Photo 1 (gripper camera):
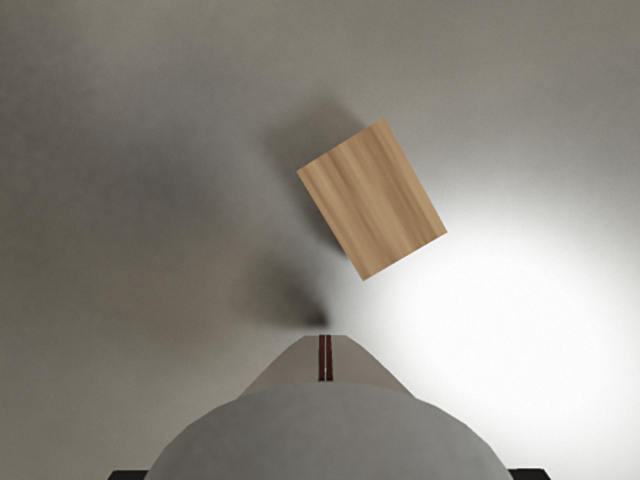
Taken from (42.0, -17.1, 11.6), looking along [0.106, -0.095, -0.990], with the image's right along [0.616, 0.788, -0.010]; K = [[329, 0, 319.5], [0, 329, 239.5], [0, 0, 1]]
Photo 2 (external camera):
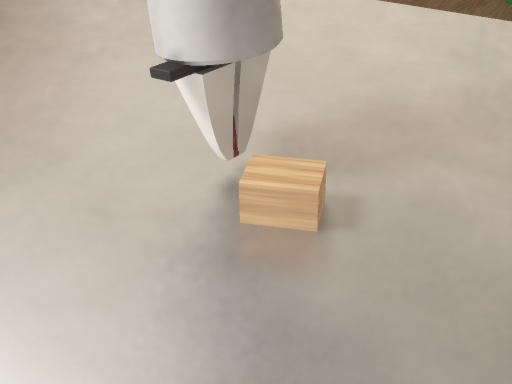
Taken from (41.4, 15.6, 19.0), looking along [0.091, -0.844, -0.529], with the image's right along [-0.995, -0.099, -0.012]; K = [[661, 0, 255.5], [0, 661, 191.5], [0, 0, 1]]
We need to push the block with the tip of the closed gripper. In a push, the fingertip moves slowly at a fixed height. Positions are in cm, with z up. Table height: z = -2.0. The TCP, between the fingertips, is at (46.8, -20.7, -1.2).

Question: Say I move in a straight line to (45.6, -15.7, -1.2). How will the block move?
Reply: It slides, and turns counterclockwise by about 20° (seen from above).

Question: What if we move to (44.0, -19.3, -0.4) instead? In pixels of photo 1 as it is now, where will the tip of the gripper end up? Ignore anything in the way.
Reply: (308, 271)
